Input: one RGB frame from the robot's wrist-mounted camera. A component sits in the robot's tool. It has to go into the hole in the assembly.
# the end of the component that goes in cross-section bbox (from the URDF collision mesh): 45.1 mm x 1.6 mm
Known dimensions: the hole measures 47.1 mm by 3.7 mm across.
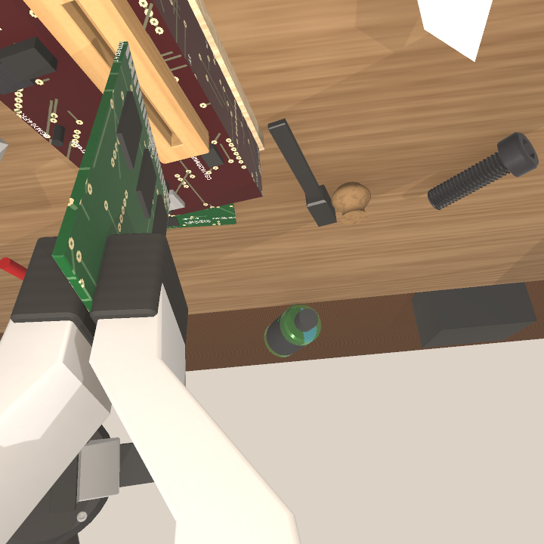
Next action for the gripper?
Tilt the component's back end 5° to the right and 12° away from the viewer, pivoting on its leading end. Roll it 16° anticlockwise, as seen from its back end. Move the component 4 mm to the left and 1 mm toward the viewer. Then slide it straight in.
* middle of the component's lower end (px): (149, 134)
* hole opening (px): (133, 88)
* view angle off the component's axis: 38°
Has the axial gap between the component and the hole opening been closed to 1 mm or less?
no
